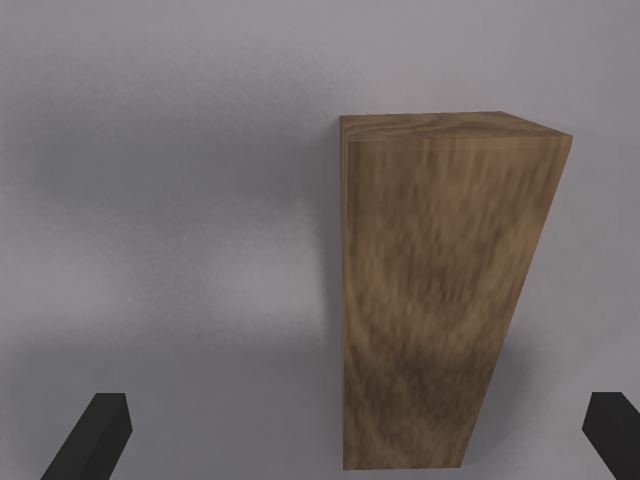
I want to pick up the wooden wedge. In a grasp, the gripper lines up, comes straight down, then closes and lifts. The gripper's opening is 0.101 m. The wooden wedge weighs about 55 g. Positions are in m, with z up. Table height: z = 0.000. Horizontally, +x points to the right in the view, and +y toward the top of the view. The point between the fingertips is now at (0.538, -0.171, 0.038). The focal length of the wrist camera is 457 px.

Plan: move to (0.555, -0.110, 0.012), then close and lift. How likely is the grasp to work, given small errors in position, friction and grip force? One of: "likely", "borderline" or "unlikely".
borderline
